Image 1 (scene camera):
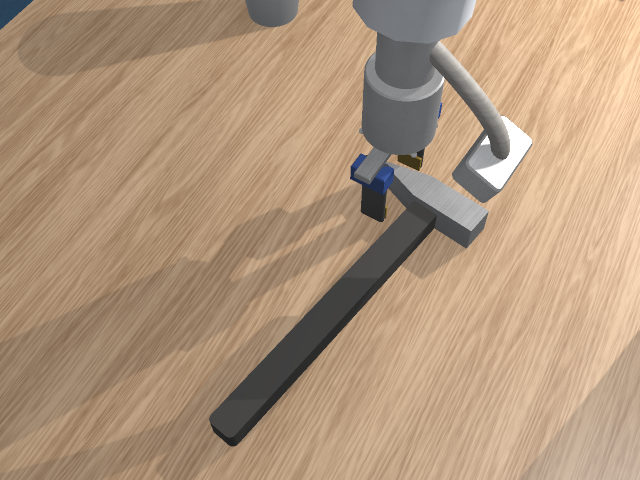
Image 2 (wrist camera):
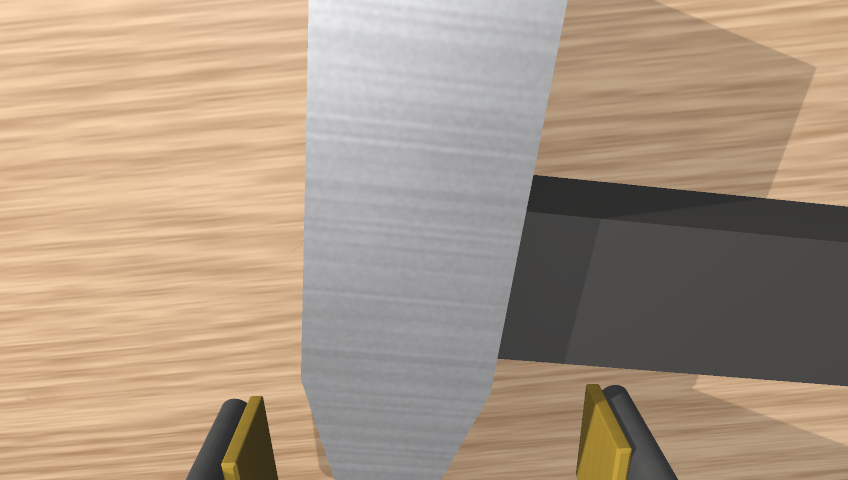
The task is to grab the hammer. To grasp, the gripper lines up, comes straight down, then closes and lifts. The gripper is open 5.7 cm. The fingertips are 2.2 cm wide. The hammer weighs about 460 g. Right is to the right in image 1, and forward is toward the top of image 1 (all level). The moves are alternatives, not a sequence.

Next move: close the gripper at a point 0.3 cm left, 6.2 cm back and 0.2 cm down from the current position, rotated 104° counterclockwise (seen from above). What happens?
It's held firmly, and lifts cleanly.

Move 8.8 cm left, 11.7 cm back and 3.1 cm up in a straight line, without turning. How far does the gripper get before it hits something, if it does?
About 1.6 cm
